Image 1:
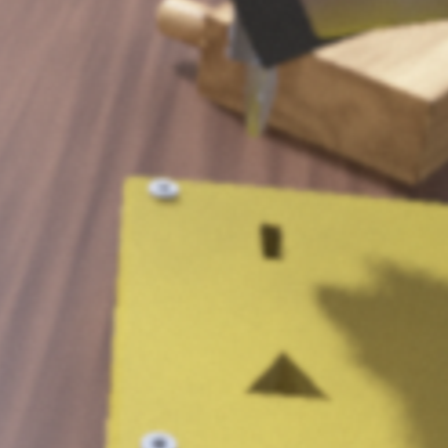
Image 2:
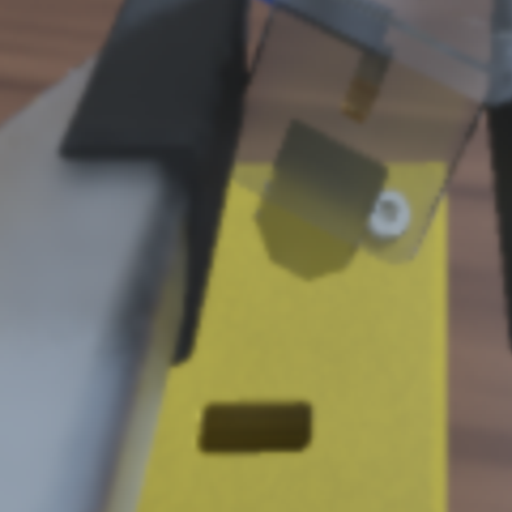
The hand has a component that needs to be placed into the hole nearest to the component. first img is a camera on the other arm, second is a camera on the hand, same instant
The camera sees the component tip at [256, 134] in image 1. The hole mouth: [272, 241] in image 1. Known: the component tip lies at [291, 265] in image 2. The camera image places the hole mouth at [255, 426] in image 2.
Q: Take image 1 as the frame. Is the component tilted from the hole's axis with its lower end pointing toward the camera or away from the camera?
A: Toward

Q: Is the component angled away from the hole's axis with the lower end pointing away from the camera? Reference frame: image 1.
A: No

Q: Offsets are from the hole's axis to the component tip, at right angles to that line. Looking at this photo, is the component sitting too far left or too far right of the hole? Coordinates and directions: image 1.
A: It's sitting too far left.

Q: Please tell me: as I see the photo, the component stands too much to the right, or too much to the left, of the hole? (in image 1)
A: Too much to the left

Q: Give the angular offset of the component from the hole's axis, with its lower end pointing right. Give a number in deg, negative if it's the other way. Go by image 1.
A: 2

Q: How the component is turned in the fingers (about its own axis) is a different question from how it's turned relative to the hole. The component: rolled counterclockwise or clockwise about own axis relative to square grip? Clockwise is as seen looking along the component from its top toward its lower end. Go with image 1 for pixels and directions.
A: Clockwise

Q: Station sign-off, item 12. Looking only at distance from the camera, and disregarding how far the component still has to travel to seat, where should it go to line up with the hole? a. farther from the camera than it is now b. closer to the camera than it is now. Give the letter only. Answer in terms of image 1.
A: b

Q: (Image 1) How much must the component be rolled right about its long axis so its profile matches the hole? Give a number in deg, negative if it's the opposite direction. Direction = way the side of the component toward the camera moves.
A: 19
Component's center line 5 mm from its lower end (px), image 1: [259, 98]
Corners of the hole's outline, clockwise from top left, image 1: [259, 222], [282, 224], [286, 261], [262, 258]
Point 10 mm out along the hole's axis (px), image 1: [282, 178]
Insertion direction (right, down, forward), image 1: [-0.02, 0.74, 0.67]
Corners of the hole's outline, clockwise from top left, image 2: [201, 402], [313, 400], [309, 451], [194, 453]
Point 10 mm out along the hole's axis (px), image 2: [254, 361]
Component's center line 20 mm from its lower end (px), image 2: [354, 110]
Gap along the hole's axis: 15.1 mm
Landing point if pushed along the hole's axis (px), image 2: [290, 366]
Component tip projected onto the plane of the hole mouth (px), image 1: [243, 229]
